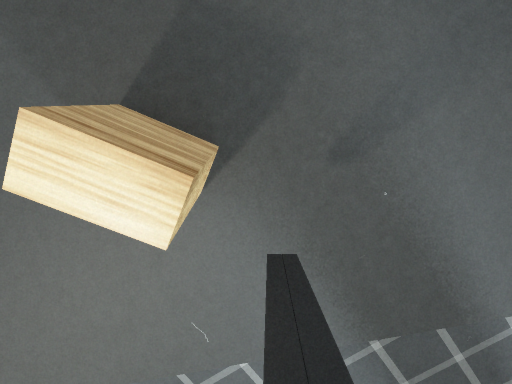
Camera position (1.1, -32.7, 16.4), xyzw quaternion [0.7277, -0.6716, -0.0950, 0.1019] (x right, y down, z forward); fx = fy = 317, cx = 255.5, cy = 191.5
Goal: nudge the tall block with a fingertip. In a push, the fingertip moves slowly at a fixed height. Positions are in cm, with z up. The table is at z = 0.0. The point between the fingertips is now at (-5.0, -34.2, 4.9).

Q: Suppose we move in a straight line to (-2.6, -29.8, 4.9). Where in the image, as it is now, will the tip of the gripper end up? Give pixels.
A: (172, 195)

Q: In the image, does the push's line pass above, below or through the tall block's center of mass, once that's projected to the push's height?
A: Through it

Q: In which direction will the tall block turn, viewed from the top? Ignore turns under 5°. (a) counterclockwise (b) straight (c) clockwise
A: b

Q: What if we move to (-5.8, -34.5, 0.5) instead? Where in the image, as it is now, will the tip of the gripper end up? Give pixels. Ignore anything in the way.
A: (278, 234)

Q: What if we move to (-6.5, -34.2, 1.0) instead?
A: (272, 250)

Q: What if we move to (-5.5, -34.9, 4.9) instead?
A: (296, 273)

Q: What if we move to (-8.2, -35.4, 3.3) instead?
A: (295, 306)

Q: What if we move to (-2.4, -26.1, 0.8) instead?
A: (119, 161)

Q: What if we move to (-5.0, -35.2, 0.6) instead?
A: (293, 222)

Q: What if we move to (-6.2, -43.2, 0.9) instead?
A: (437, 256)
